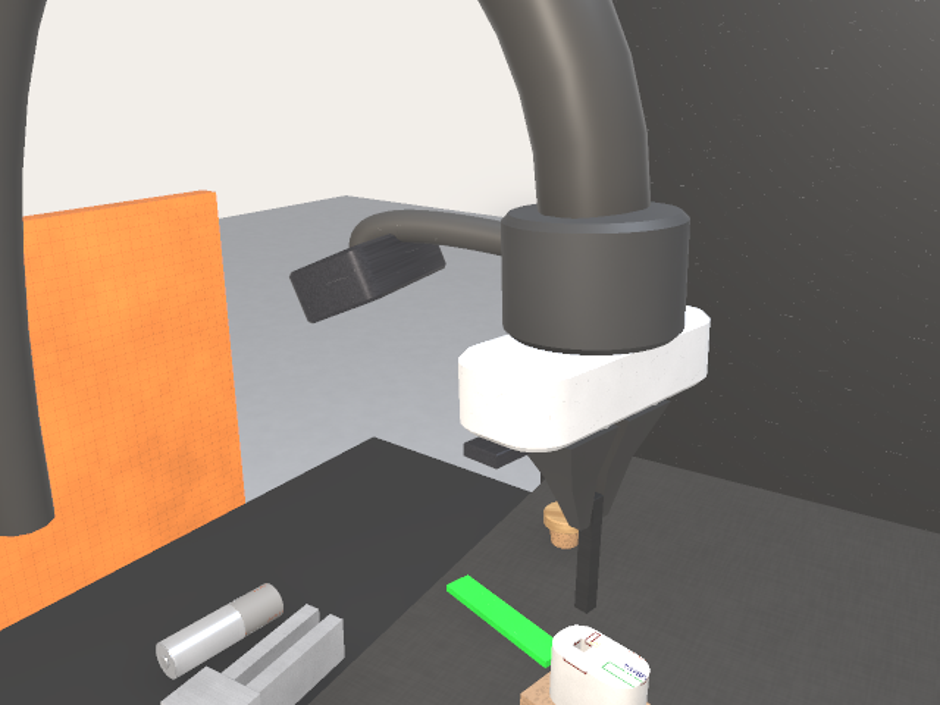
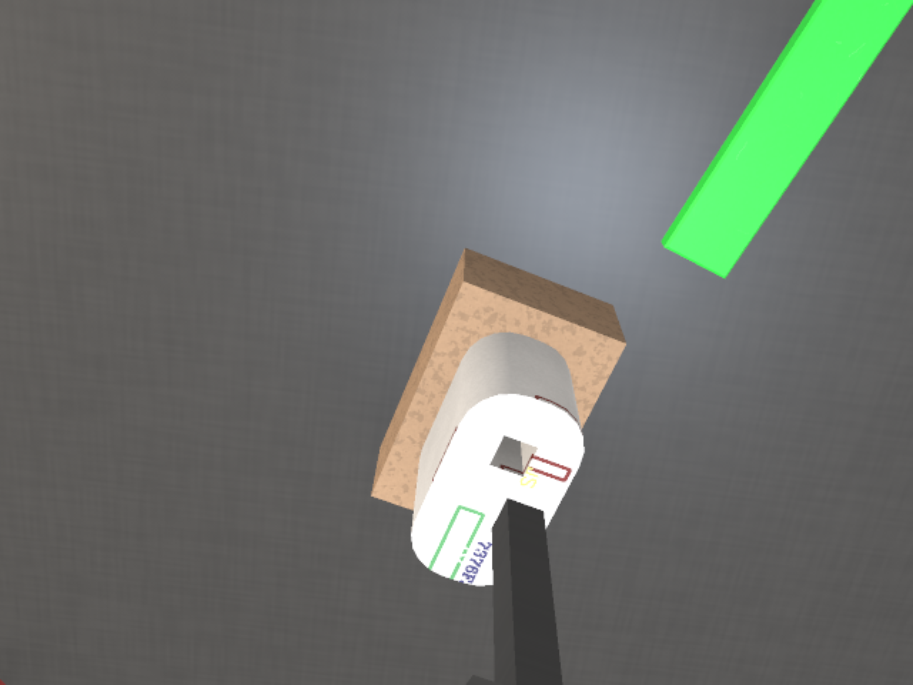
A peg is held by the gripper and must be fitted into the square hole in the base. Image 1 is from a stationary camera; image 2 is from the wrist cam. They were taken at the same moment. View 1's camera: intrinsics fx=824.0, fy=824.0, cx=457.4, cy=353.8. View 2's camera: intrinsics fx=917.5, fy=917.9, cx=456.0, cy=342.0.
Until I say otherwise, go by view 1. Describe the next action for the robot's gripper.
It's lined up and straight, so guide it straight in.
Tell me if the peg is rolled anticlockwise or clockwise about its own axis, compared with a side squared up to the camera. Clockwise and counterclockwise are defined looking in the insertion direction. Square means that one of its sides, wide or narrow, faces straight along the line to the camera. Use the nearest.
Clockwise
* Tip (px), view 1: [585, 607]
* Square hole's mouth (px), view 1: [582, 645]
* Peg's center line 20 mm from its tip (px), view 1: [587, 570]
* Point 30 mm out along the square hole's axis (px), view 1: [586, 591]
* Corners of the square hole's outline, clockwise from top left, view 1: [571, 645], [581, 637], [593, 645], [584, 652]
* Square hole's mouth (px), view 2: [513, 456]
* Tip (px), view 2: [517, 518]
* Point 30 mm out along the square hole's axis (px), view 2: [519, 548]
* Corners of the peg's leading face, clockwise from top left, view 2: [507, 496], [543, 509], [527, 539], [491, 527]
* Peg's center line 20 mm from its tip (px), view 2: [522, 591]
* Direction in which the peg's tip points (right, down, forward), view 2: [0.02, -0.41, 0.91]
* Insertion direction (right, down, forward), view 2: [0.02, -0.41, 0.91]
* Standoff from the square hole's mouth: 21.3 mm
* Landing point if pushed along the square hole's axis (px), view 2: [513, 456]
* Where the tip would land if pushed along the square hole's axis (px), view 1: [582, 645]
